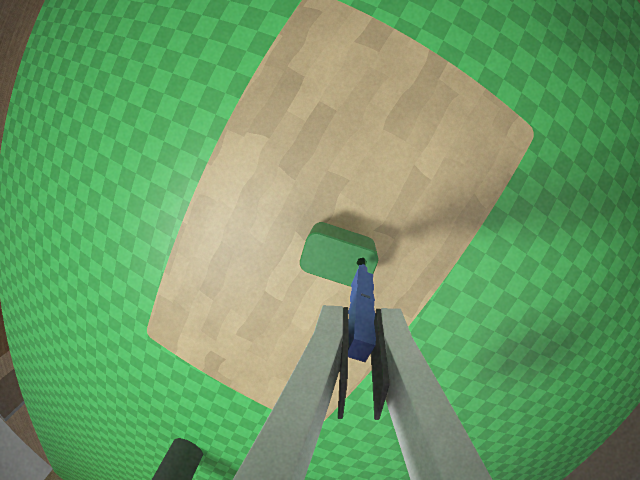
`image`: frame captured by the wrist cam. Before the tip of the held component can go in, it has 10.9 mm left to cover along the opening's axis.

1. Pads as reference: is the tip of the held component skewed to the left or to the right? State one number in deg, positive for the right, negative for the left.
3

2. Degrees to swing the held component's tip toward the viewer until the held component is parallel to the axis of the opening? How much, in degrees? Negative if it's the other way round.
-4

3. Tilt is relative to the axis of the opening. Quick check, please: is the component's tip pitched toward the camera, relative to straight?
Yes

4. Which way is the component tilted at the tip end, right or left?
Right

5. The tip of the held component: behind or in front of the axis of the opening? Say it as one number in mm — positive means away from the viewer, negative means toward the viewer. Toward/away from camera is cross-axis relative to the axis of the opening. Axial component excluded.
0.1

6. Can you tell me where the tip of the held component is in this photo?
(362, 268)

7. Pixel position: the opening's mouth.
(361, 262)

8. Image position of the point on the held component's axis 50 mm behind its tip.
(361, 314)

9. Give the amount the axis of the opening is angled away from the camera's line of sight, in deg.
20 degrees

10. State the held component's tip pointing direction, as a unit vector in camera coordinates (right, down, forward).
[0.11, -0.34, 0.93]

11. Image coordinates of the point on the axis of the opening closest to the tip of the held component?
(362, 268)

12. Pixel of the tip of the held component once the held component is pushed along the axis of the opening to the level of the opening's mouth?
(362, 262)

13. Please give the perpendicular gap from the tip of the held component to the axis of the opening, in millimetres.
0.2 mm
